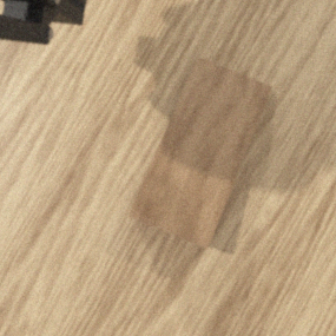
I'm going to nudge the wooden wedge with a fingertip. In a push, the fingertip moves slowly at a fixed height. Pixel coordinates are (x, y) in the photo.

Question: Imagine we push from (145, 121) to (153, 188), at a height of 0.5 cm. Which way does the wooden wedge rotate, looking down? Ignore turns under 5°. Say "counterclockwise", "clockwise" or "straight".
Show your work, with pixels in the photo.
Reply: In the photo, it goes mostly down.
The center of mass is at (194, 170).
The push's line passes left of the center of mass.
Pushing down, left of the center of mass, turns it counterclockwise.
Answer: counterclockwise
